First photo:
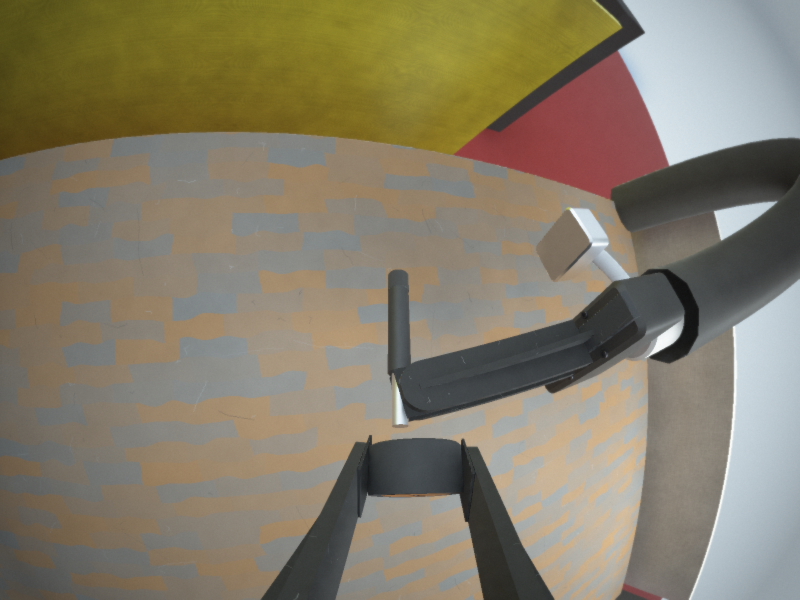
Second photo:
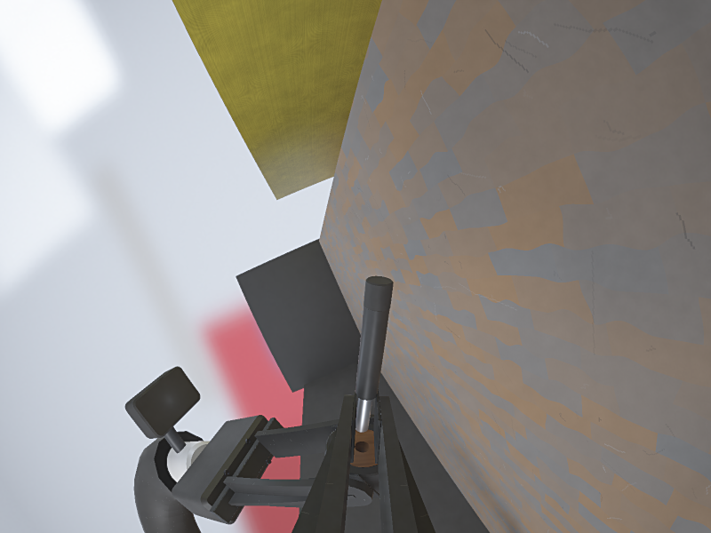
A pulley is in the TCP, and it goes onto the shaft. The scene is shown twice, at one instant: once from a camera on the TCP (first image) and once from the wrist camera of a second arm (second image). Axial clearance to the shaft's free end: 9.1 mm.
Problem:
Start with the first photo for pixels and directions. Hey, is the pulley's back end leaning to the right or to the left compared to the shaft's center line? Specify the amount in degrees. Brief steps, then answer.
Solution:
Leading end at (414, 447)
20 mm back along its center line: (415, 491)
If it were straight, that would be at (415, 491)
The difference has a component of 0.0 px to the left
At about 2.39 px/mm, that's 0.0 / 2.39 = 0.0 mm
Its back end leans asin(0.0 / 20) = 0° that way
Final answer: 0 degrees

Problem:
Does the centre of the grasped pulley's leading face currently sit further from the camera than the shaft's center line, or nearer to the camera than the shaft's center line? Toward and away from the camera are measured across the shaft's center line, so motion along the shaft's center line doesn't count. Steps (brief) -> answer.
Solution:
The first photo: leading end at (414, 447), shaft at (400, 426)
The second photo: leading end at (362, 446), shaft at (361, 427)
Let g be the gap along the axis, d the offset away from the first photo's camera, and s the offset to the right in the first photo
s ≈ 6.1 mm
In the first photo it looks 9.4 mm out along the axis: 0.97 g + 0.24 d - 0.01 s = 9.4
In the second photo it looks 1.9 mm across the axis (right is positive): 0.99 d - 0.14 s = 1.9
Solving: g = 9.1 mm, d = 2.8 mm
Final answer: Further
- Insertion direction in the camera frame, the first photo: [-0.01, -0.82, 0.58]
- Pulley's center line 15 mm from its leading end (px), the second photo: (359, 462)
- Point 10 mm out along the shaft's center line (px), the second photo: (359, 439)
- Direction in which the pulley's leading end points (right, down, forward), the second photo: [0.08, -0.96, -0.29]
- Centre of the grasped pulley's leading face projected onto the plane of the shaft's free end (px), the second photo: (363, 436)
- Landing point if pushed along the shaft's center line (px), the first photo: (414, 427)

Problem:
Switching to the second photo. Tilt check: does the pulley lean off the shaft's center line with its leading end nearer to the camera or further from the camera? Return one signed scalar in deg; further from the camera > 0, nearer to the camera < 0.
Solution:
0
